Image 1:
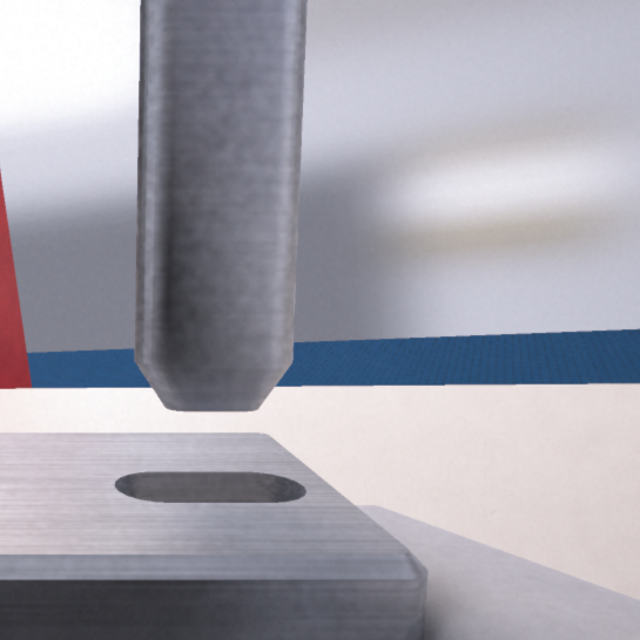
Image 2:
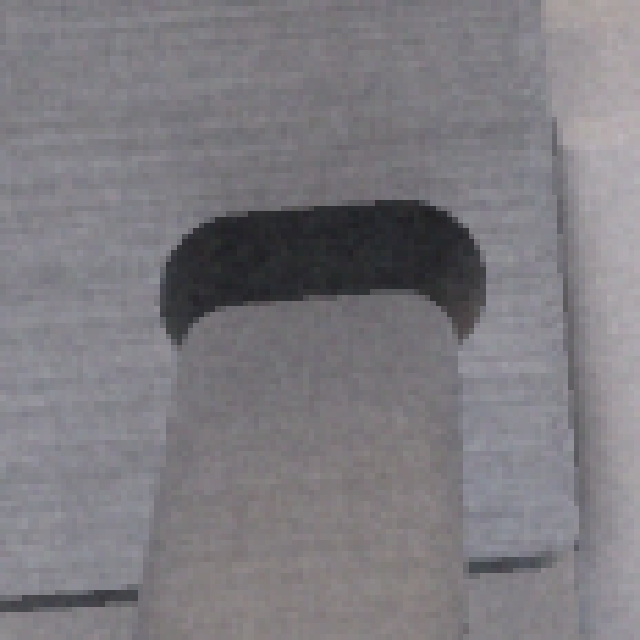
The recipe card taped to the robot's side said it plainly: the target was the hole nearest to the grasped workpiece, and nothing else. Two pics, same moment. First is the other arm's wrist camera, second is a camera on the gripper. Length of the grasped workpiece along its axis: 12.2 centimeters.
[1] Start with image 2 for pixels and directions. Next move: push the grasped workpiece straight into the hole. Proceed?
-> Yes. It's lined up and straight, so slide it straight in.
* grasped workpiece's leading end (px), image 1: (211, 407)
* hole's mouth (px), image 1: (209, 486)
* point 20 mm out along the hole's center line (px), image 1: (215, 250)
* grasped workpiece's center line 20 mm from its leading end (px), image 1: (218, 166)
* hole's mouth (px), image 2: (322, 291)
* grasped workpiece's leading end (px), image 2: (319, 331)
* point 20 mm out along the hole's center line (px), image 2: (314, 413)
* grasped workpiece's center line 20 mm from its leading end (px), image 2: (311, 461)
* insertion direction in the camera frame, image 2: [0.04, -0.38, 0.92]
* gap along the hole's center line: 0.0069 m
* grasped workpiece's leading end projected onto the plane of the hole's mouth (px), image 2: (322, 291)
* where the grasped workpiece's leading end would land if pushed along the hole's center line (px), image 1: (209, 486)

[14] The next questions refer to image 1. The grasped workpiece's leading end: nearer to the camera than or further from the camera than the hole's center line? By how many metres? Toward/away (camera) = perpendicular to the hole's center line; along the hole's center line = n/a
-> 0.0000 m
